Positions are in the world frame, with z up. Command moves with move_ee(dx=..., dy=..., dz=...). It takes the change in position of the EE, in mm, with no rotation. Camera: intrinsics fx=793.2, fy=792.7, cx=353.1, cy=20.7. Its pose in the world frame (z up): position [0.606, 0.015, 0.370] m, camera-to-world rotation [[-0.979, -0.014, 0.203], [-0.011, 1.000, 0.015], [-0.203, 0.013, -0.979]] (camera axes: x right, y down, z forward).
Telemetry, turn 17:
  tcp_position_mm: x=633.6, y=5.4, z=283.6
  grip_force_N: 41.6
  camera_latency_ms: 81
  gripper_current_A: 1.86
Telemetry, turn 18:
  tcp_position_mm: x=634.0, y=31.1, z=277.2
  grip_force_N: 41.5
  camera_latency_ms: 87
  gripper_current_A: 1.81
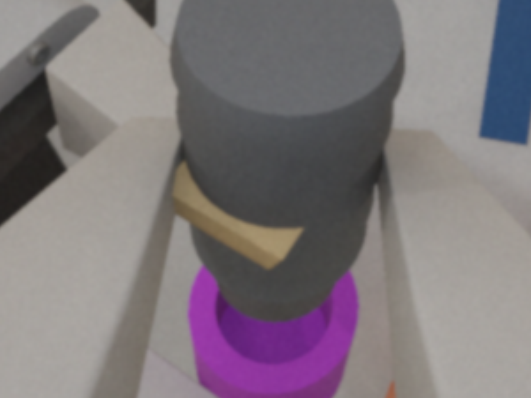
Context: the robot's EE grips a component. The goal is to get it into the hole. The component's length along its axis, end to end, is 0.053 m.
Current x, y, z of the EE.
x=634.0, y=31.1, z=277.2

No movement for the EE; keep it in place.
move_ee(dx=0.0, dy=0.0, dz=0.0)

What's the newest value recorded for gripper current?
1.81 A

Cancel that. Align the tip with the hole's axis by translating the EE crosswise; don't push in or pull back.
move_ee(dx=0.0, dy=0.0, dz=0.0)

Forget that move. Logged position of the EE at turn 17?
x=633.6, y=5.4, z=283.6
